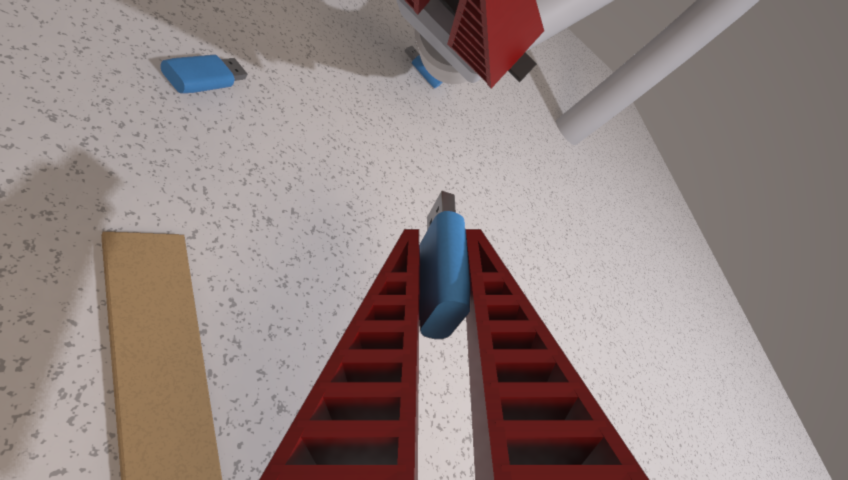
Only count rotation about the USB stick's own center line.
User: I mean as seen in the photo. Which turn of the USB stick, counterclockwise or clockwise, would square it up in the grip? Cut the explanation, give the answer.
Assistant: Counterclockwise
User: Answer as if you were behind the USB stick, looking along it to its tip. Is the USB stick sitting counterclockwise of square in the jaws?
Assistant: No
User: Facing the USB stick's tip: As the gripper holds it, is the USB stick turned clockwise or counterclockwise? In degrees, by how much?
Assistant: 22° counterclockwise
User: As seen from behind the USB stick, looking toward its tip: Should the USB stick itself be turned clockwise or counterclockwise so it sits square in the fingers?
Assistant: Counterclockwise
